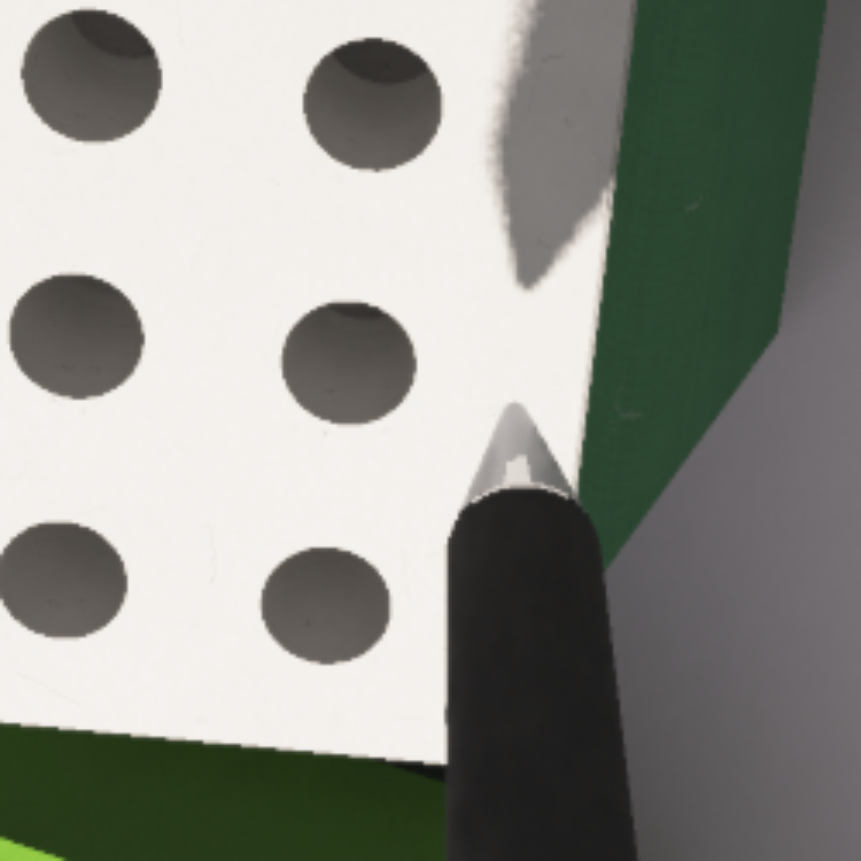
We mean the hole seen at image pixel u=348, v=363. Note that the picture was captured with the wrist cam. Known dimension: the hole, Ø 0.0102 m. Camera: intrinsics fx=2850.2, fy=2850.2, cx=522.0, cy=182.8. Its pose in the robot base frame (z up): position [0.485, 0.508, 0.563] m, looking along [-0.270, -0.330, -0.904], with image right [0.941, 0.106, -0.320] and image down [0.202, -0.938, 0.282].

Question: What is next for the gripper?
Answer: Move the grasped workpiece 12.3 mm left and 2.5 mm away from the camera. Then push it straight in.
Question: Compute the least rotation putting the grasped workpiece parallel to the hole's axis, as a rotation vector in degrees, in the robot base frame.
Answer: [0, -2, 0]
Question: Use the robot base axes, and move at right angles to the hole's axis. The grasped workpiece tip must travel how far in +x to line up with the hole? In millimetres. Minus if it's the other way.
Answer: -11.6
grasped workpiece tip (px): [514, 414]
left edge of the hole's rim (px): [281, 358]
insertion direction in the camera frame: [0.00, -0.33, 0.94]
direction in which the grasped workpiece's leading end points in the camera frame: [-0.03, -0.33, 0.94]
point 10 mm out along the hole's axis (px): [340, 418]
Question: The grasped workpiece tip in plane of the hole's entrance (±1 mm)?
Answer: no
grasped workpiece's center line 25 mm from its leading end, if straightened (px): [512, 578]
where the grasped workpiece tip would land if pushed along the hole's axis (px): [515, 345]
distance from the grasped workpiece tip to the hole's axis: 12.6 mm
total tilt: 2°
